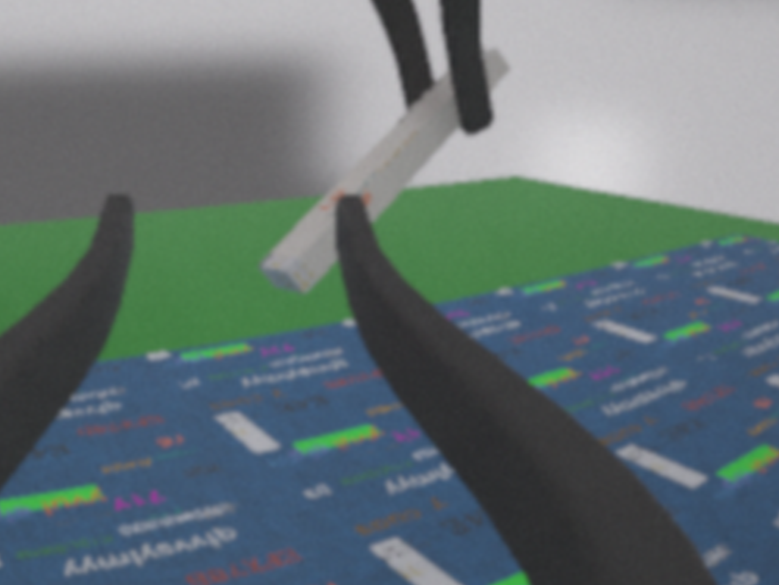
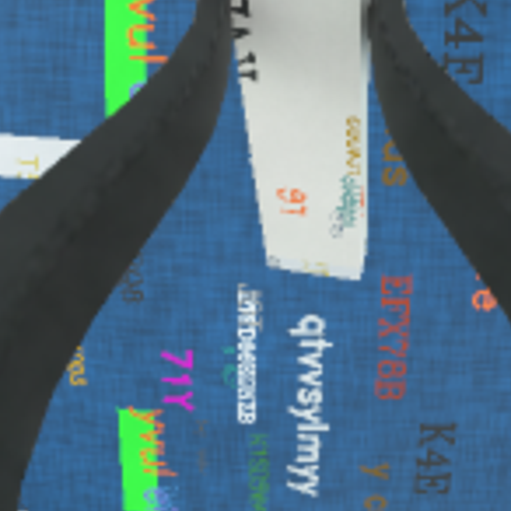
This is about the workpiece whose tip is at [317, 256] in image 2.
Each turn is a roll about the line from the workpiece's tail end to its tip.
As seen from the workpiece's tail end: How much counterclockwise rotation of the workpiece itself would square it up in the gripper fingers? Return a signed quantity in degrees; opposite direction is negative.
12
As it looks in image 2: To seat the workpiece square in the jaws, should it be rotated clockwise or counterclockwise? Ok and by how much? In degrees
counterclockwise, 12 degrees
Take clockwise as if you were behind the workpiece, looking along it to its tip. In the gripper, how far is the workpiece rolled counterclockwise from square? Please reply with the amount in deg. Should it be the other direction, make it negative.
-12
